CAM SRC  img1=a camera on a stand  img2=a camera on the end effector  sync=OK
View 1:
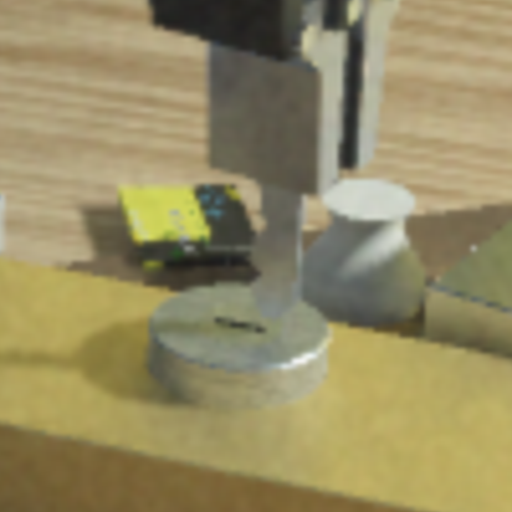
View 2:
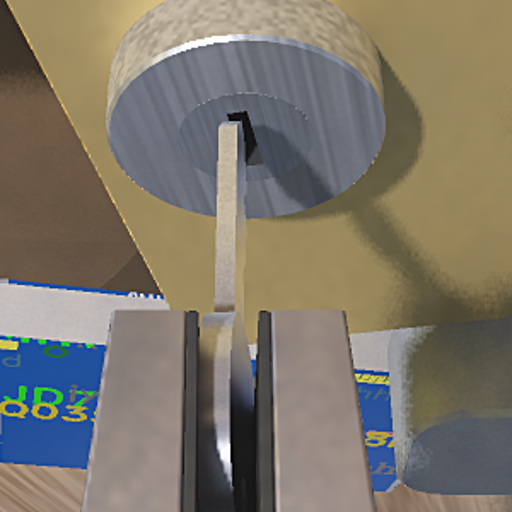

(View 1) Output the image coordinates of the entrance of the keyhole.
[239, 325]
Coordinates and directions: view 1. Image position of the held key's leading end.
[270, 316]
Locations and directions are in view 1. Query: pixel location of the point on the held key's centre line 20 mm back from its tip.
[277, 206]
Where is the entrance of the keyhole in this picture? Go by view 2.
[245, 139]
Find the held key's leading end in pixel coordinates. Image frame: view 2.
[234, 129]
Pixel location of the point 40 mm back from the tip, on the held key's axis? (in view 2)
[227, 495]
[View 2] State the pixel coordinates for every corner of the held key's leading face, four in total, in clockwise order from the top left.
[223, 121], [241, 120], [244, 136], [226, 138]
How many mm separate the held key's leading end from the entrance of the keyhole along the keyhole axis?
2.8 mm
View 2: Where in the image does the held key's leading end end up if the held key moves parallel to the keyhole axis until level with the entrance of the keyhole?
[234, 108]
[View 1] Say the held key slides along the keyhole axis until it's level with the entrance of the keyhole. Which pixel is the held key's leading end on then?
[269, 331]
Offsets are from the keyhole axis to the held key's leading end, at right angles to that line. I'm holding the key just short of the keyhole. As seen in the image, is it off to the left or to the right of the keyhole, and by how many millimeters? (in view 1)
To the right, 5.0 mm
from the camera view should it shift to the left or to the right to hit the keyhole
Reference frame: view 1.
to the left
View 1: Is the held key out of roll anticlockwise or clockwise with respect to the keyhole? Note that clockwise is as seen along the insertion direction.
Clockwise
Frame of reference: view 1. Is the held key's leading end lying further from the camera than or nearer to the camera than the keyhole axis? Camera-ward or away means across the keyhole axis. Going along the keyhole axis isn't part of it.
Nearer
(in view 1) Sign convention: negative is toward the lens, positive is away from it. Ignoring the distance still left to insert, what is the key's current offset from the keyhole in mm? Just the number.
-1.2
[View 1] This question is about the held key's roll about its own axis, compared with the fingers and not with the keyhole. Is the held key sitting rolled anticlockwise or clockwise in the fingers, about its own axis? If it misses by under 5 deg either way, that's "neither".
Anticlockwise
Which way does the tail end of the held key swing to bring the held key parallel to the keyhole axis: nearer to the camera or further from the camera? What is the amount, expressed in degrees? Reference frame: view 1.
Nearer, 1 deg
